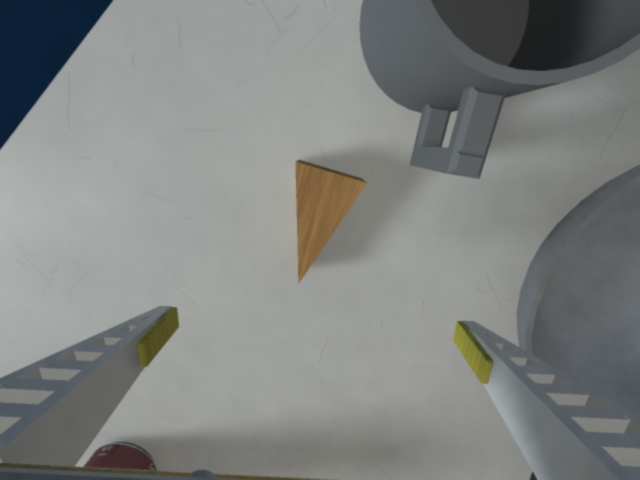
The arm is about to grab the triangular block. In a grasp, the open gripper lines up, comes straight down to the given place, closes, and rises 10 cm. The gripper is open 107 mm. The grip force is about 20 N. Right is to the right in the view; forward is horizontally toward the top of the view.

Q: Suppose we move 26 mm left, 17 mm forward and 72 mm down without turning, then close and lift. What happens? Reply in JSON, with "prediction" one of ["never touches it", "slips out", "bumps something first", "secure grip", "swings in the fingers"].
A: {"prediction": "secure grip"}

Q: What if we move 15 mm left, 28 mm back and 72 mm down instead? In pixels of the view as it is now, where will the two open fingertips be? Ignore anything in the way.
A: [214, 294] and [379, 302]

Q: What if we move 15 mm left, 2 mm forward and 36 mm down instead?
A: [181, 274] and [394, 285]

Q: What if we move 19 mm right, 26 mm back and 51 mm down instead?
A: [258, 309] and [444, 318]

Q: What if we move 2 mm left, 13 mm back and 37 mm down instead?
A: [212, 299] and [418, 310]

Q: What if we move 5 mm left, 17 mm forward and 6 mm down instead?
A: [165, 269] and [439, 282]

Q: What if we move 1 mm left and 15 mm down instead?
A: [192, 298] and [436, 310]
